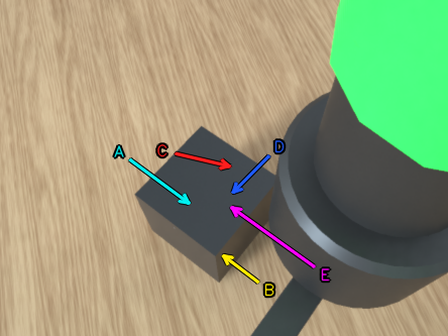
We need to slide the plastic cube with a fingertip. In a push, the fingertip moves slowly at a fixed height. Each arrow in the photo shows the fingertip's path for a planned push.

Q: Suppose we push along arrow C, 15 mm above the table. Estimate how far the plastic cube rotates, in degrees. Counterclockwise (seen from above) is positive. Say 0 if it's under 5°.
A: -37
